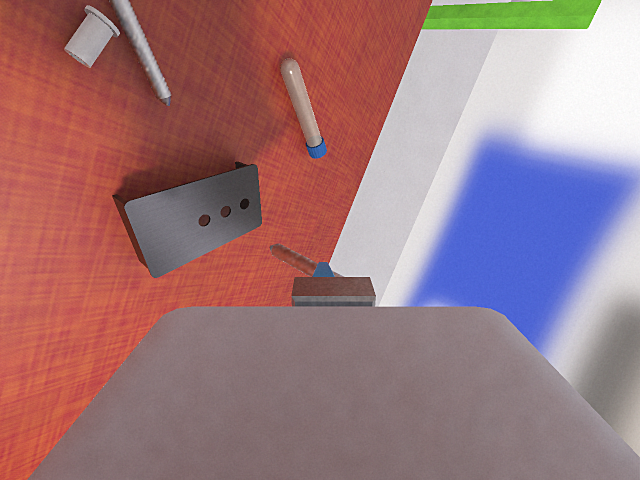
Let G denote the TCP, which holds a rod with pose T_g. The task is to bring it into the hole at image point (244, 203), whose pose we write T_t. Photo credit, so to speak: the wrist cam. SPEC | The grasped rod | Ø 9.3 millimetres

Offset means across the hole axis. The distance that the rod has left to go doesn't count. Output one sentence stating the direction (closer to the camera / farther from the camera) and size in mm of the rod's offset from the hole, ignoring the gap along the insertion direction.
The rod is 22 mm closer to the camera.

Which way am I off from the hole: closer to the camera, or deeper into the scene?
Closer to the camera.

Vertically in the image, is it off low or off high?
Low
